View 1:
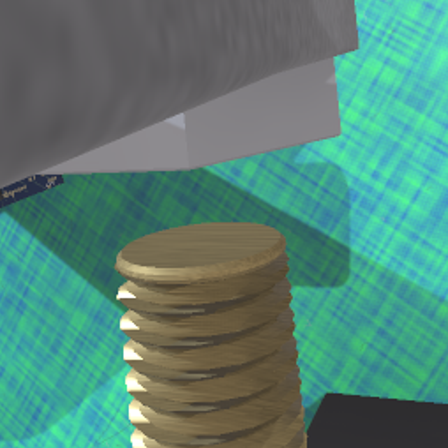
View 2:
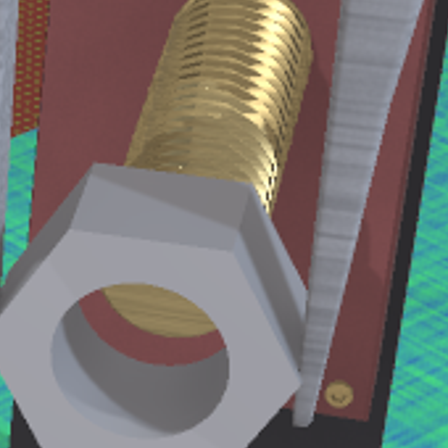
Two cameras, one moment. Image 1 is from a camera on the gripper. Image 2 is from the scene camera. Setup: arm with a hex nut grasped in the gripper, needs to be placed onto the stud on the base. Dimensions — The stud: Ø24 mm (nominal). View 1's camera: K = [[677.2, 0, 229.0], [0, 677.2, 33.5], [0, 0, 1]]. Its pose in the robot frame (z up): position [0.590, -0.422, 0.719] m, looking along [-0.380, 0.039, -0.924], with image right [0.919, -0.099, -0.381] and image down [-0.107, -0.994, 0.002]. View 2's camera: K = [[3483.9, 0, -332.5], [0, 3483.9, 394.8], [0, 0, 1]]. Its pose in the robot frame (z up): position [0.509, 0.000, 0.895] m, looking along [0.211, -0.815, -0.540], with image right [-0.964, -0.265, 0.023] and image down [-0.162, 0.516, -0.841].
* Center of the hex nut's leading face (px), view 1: [173, 144]
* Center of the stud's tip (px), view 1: [200, 242]
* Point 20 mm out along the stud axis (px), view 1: [186, 95]
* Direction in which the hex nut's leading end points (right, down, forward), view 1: [0.10, 0.99, -0.03]
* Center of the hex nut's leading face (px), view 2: [162, 290]
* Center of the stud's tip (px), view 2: [172, 272]
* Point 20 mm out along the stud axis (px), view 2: [151, 340]
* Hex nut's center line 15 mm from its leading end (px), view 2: [145, 342]
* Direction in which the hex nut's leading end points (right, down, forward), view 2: [0.27, -0.51, 0.82]
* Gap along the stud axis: 14 mm
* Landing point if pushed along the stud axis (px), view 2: [176, 243]
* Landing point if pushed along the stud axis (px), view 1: [183, 253]

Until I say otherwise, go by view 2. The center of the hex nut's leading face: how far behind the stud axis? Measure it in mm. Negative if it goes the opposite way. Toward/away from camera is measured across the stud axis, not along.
-5

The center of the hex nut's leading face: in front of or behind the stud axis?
In front

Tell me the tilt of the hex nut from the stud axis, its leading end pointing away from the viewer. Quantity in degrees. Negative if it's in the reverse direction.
0

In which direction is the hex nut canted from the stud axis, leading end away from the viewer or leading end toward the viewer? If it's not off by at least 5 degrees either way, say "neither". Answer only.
neither

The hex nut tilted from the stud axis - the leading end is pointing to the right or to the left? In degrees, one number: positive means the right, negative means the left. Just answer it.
0
